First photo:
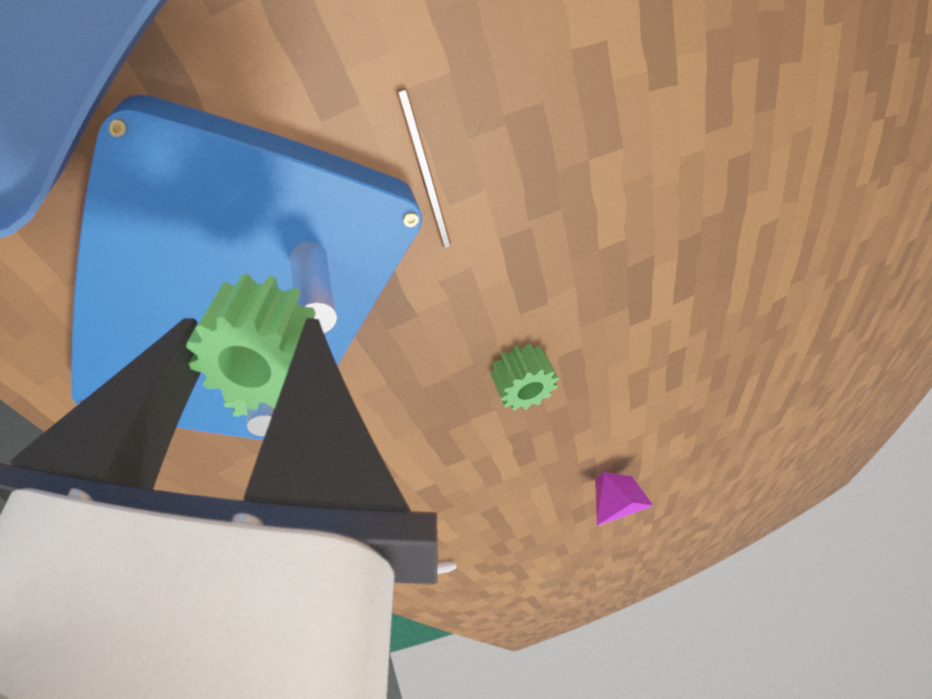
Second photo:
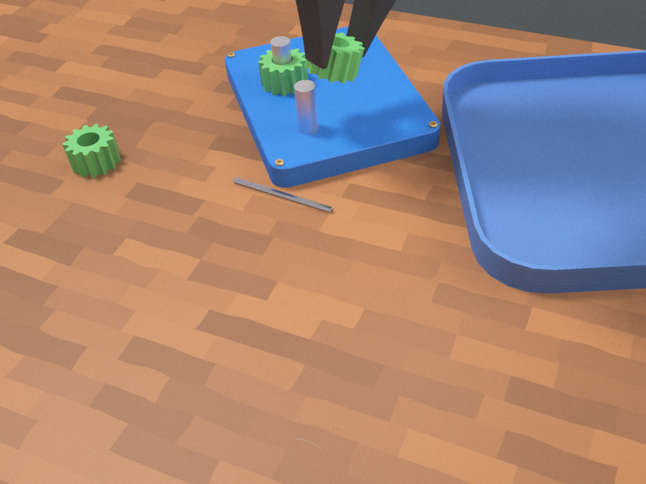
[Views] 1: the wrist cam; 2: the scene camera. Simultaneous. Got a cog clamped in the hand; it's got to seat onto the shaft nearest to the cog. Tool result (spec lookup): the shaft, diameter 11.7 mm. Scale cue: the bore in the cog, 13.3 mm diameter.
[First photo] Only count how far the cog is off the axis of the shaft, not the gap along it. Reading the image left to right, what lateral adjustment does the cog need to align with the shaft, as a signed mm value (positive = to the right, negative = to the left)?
+13.7 mm

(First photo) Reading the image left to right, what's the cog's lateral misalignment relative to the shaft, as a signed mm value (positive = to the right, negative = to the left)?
-13.7 mm

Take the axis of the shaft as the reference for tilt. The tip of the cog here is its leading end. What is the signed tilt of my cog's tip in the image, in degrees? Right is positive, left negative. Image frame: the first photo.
17°

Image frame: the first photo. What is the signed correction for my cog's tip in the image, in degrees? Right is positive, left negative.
-17°

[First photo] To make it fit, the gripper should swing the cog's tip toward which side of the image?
Left

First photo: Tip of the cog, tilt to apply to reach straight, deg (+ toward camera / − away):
4°

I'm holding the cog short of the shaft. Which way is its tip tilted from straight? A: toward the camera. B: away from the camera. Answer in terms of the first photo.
B

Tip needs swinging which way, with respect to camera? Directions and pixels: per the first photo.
Toward the camera.

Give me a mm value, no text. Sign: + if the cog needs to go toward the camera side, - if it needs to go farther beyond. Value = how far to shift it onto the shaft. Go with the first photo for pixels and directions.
-6.7

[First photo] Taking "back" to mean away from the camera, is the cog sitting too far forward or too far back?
too far forward
